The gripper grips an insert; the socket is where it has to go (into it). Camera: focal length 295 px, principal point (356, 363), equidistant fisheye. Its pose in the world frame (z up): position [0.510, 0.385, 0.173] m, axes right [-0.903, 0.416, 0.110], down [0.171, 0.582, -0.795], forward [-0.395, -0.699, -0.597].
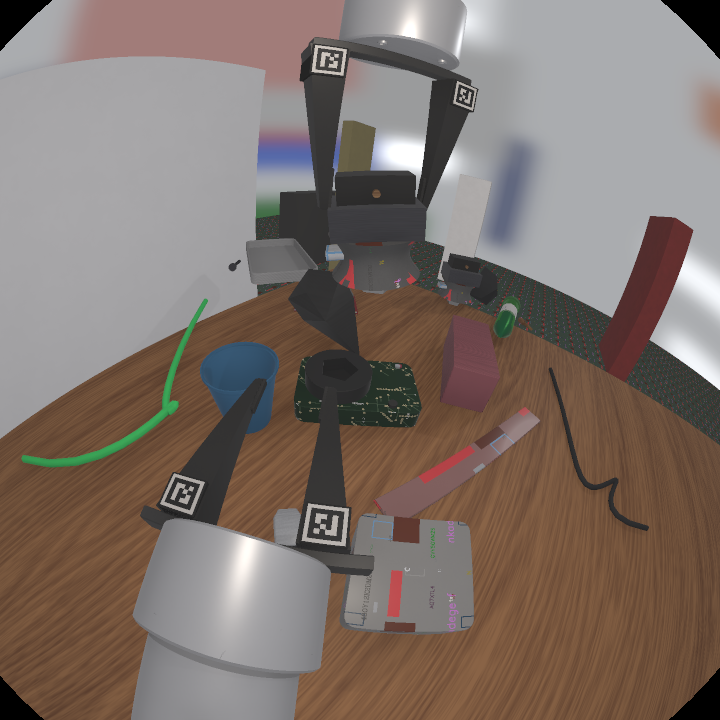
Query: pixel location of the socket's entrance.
(338, 368)

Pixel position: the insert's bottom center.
(376, 286)

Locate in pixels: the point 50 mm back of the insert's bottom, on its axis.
(375, 215)

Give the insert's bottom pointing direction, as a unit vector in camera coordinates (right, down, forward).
[0.05, 0.72, 0.70]

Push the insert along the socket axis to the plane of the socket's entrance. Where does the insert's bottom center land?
(363, 366)

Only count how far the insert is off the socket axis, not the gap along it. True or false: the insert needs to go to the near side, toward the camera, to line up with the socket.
True

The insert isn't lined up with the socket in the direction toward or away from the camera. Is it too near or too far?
Too far

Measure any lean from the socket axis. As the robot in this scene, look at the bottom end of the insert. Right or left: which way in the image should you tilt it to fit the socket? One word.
left

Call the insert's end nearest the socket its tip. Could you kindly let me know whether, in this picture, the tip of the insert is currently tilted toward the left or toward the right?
The tip is tilted toward the right.

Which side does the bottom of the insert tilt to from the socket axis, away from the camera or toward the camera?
away

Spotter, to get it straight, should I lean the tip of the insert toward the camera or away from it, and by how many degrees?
Toward the camera, 8°

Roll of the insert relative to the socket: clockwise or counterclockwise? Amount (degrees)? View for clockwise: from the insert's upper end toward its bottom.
0°

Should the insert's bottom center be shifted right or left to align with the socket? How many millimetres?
left, 19 mm

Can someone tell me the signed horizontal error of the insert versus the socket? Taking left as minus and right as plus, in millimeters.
+19 mm

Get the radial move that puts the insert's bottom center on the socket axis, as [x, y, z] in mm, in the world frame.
[20.3, -3.3, 0.0]

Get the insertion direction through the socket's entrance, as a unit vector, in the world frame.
[0.00, 0.00, -1.00]

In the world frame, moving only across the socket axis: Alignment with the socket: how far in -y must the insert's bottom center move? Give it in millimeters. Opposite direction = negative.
3
